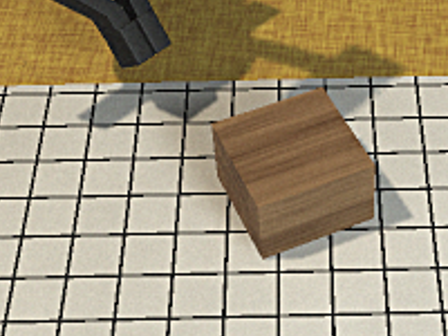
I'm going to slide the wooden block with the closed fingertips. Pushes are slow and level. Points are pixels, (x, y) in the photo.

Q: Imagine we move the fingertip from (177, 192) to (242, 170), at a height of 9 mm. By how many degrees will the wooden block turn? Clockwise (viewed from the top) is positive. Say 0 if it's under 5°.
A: 20

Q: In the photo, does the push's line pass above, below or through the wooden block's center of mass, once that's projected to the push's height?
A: Above it

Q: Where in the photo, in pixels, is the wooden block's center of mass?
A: (293, 171)

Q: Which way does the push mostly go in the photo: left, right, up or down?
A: right
